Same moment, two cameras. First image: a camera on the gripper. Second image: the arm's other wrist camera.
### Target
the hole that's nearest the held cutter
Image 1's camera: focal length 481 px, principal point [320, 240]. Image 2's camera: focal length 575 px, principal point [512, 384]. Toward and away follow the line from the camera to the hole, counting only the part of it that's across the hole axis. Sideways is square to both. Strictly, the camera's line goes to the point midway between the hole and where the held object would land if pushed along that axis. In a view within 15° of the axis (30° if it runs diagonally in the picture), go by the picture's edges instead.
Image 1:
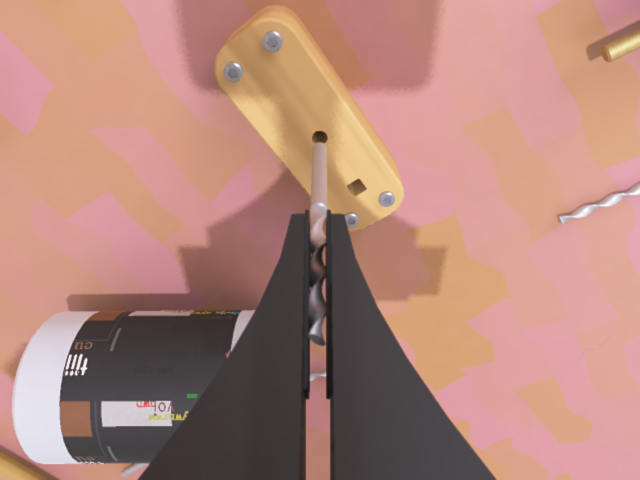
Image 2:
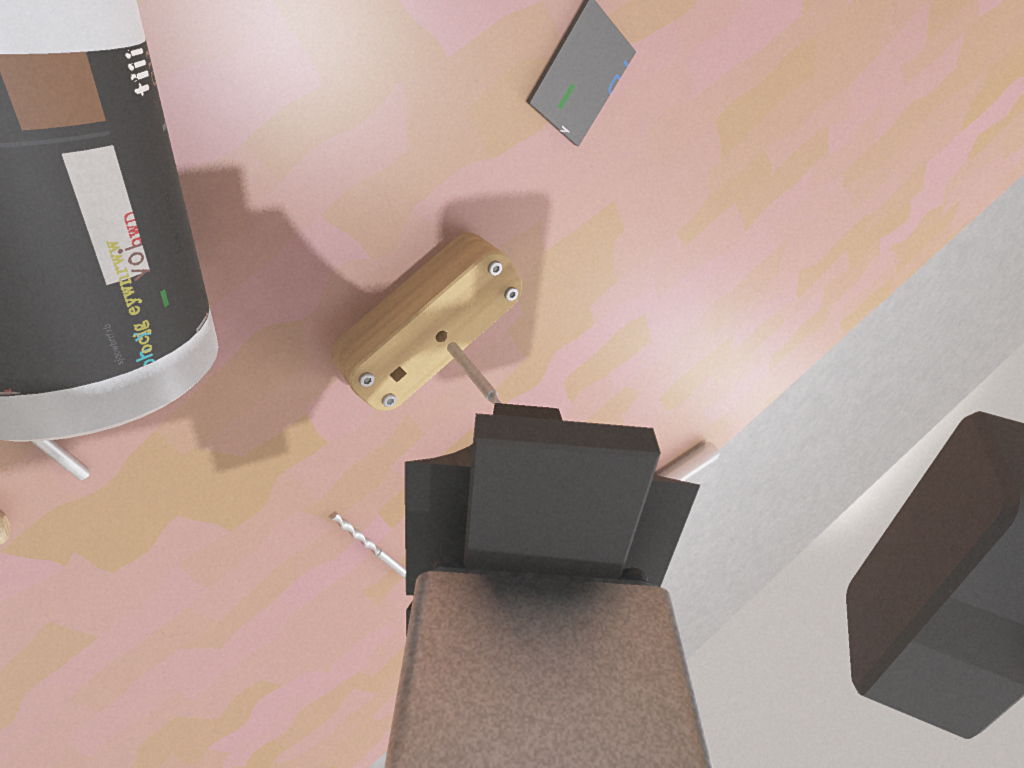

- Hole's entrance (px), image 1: [319, 138]
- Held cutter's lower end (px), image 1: [319, 147]
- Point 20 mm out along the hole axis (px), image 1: [319, 174]
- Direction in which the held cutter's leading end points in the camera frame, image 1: [0.01, -0.62, 0.79]
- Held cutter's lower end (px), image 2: [451, 346]
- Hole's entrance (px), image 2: [441, 336]
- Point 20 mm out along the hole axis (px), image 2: [472, 369]
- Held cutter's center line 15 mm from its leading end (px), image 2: [473, 372]
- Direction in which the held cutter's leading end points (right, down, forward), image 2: [-0.47, -0.53, 0.70]
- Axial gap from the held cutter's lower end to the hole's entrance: 6.4 mm
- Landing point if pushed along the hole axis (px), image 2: [442, 336]
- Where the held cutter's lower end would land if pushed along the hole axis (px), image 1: [319, 137]

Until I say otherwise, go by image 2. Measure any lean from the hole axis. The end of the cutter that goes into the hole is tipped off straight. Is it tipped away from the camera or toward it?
away

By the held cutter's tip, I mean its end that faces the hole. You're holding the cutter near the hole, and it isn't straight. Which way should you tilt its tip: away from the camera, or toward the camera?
toward

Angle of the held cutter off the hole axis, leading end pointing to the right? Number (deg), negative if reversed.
3

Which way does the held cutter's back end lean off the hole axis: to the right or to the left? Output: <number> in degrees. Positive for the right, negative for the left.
-3
